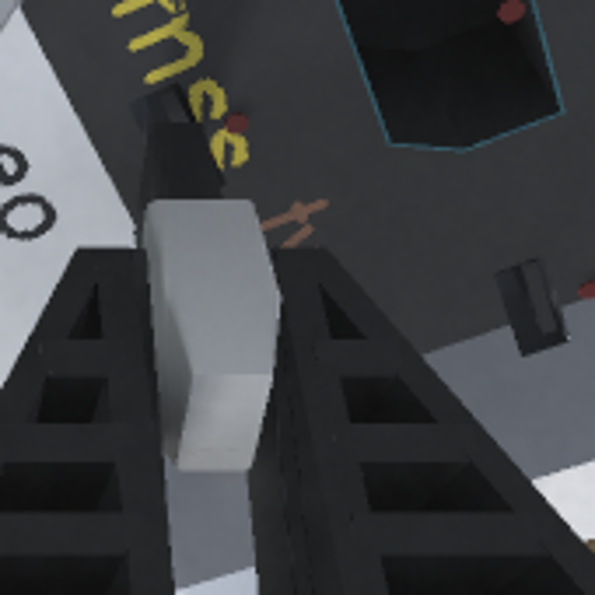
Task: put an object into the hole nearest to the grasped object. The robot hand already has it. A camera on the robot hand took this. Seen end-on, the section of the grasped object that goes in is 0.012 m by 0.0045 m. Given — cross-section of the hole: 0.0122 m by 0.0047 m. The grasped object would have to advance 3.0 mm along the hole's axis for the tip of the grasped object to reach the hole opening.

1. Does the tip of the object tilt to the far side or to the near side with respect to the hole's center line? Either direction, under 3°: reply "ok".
ok
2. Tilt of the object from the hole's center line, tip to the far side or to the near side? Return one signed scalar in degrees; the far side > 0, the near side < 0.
0
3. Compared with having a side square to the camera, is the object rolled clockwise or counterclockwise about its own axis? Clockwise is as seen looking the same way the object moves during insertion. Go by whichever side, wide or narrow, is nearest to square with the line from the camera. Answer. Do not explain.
Clockwise
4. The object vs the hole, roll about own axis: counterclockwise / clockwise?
Clockwise
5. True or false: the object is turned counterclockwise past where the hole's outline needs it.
False
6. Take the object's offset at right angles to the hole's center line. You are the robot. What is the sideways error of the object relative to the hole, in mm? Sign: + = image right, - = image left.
-1.6 mm
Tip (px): (167, 179)
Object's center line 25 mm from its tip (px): (213, 382)
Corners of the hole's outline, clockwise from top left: (126, 103), (179, 81), (227, 185), (177, 205)
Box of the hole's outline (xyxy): [126, 81, 227, 205]
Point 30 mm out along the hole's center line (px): (237, 387)
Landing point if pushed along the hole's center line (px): (162, 158)
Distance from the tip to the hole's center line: 1.9 mm
